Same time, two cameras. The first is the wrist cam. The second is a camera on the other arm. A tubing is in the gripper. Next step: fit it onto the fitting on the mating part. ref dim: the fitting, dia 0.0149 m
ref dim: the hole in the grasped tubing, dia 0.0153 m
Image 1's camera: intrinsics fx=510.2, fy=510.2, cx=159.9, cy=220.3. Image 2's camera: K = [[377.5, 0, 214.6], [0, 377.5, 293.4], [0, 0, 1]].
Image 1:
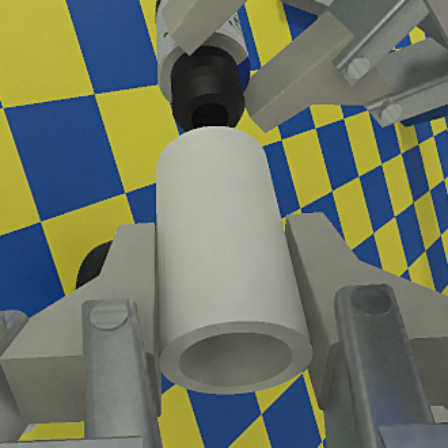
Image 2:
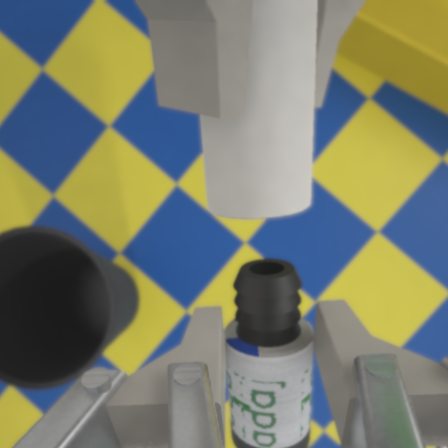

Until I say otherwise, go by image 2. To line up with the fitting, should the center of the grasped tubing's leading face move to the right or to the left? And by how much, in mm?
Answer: Right, 1.4 mm

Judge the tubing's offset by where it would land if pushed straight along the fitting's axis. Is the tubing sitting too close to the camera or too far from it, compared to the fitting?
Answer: Too far

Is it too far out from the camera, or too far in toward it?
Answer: Too far out from the camera, 2.0 mm.

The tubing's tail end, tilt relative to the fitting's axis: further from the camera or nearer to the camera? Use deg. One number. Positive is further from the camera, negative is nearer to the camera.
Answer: 0
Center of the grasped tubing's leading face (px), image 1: (211, 170)
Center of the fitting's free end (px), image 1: (209, 118)
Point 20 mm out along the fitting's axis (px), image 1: (219, 187)
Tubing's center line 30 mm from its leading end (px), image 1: (228, 307)
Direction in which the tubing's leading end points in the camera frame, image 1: [-0.02, -0.74, 0.68]
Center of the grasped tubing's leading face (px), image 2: (258, 205)
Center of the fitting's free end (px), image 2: (266, 268)
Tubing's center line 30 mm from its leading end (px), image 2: (253, 27)
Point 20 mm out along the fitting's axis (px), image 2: (264, 170)
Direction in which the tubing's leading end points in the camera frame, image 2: [0.08, 0.90, 0.44]
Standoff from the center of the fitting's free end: 12.8 mm
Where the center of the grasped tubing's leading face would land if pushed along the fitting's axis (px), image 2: (260, 264)
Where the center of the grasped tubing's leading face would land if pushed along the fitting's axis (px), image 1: (205, 127)

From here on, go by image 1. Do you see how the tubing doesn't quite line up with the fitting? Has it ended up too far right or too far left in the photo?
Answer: It's ended up too far left.

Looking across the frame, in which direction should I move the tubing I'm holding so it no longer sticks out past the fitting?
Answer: To the right.
